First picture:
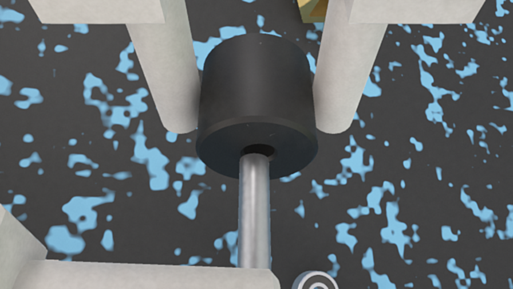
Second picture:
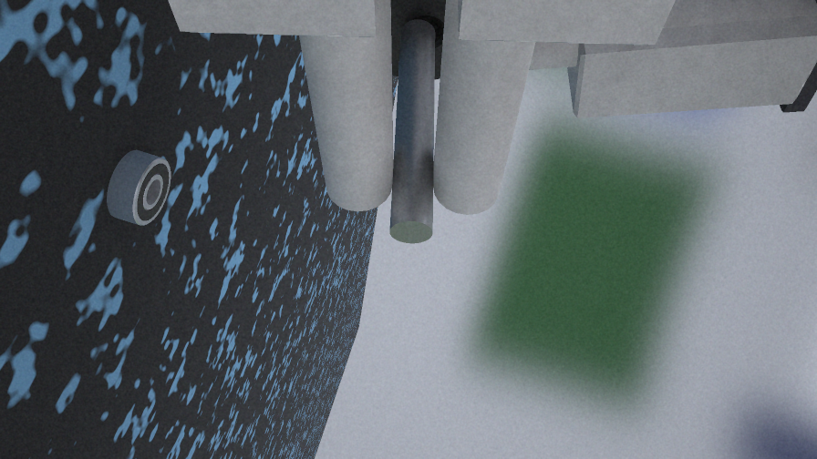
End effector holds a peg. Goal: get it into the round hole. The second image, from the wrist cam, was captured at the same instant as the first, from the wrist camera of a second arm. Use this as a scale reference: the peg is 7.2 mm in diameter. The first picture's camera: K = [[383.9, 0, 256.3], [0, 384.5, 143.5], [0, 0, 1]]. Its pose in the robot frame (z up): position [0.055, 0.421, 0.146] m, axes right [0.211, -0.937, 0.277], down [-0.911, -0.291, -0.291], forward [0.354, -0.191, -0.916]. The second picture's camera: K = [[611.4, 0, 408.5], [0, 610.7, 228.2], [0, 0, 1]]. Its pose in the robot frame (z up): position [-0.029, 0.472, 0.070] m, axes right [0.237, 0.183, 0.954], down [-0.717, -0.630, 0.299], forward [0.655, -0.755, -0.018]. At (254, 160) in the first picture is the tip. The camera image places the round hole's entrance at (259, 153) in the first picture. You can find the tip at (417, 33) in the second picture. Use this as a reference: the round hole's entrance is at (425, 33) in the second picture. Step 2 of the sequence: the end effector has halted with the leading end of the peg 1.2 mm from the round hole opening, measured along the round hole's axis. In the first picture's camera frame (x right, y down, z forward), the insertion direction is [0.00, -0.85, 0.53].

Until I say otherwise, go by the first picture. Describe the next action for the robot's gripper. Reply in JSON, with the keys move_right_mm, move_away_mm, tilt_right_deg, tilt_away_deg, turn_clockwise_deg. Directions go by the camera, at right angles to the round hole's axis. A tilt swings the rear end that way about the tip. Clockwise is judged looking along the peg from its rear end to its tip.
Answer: {"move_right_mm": 1.2, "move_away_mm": -1.4, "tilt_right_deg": 0, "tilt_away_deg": 0, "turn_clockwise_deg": 0}
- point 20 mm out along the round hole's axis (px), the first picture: (259, 232)
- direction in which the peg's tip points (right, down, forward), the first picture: [0.00, -0.85, 0.53]
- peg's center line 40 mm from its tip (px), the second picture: (412, 190)
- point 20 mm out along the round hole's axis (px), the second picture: (423, 103)
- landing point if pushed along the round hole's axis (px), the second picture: (418, 29)
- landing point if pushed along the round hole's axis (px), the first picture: (254, 156)
